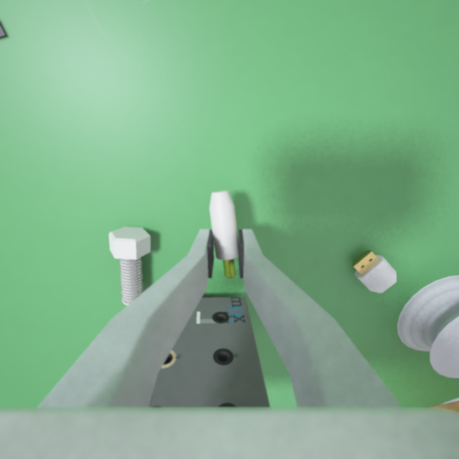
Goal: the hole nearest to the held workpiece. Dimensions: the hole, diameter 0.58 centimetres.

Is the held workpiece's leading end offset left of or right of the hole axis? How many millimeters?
Right, 4.1 mm
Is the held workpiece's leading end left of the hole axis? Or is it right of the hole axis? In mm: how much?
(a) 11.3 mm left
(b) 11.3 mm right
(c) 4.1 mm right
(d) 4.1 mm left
c
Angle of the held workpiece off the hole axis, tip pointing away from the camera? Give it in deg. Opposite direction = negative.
-7
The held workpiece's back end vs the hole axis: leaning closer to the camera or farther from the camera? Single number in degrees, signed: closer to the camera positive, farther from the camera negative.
-7
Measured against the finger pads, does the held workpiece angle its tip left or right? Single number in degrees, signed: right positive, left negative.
6
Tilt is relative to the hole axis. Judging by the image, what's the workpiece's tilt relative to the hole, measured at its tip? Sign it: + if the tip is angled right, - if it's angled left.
9°
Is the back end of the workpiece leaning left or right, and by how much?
Left, 9°
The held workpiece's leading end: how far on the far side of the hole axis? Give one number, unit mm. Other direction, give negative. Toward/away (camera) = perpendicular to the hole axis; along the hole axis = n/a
-6.1
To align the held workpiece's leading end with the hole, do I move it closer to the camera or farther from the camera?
Farther
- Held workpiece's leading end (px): (230, 276)
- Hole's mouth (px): (220, 317)
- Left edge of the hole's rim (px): (215, 317)
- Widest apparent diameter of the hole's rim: 10 px
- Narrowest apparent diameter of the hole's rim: 7 px
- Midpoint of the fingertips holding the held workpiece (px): (226, 244)
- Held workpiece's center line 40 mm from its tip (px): (220, 195)
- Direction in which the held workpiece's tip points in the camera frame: [0.11, 0.96, 0.25]
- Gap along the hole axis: 30.2 mm
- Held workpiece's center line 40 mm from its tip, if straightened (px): (234, 196)
